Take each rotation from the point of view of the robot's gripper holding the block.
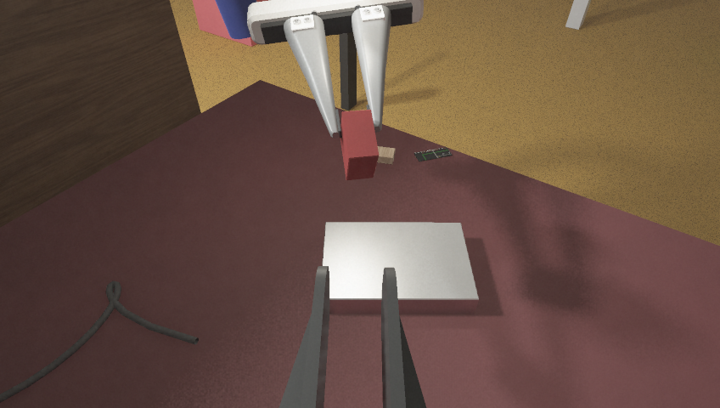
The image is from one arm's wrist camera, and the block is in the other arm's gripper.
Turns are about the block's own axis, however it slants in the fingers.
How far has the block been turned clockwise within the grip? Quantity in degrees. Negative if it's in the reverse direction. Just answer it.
-7
